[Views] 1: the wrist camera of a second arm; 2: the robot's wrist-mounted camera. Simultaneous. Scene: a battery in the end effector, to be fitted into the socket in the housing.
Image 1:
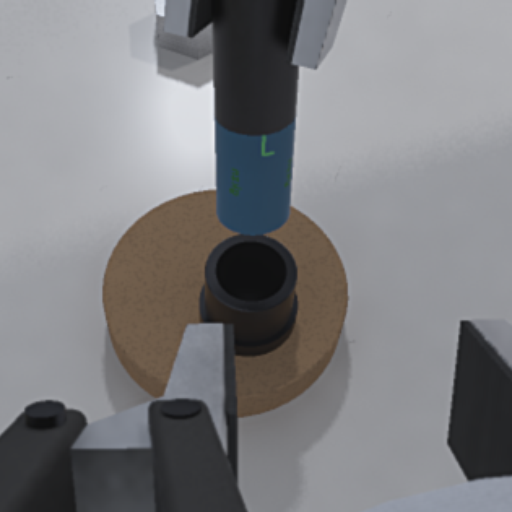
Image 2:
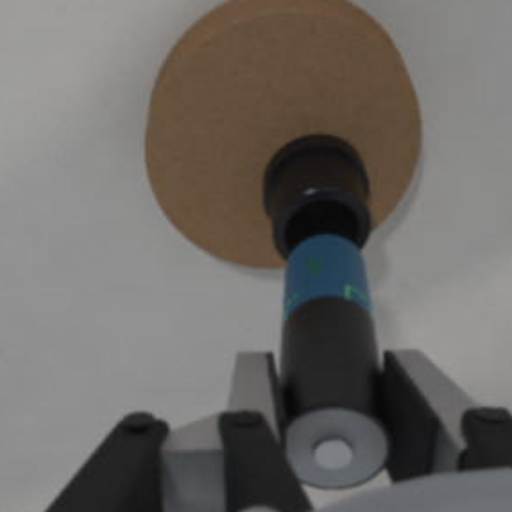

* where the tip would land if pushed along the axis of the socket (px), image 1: x=249, y=258

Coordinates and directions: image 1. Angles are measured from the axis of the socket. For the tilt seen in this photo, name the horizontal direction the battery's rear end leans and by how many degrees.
Left, 3°
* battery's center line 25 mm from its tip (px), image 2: x=326, y=320
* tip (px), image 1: x=253, y=211
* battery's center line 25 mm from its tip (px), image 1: x=254, y=135

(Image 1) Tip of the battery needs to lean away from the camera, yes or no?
Yes

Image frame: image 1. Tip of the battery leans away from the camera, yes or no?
No
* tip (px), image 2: x=324, y=271
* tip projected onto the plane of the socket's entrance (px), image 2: x=316, y=220

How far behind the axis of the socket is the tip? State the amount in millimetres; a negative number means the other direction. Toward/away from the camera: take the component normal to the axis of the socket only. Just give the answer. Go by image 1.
5
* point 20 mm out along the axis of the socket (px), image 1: x=254, y=232
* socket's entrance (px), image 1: x=251, y=270
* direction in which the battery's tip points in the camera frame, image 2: [0.10, -0.62, 0.78]
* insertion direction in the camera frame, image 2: [0.00, -0.77, 0.63]
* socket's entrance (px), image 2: x=321, y=232
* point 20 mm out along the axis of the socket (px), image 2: x=329, y=277

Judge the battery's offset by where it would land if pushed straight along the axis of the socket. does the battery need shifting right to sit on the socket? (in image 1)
yes
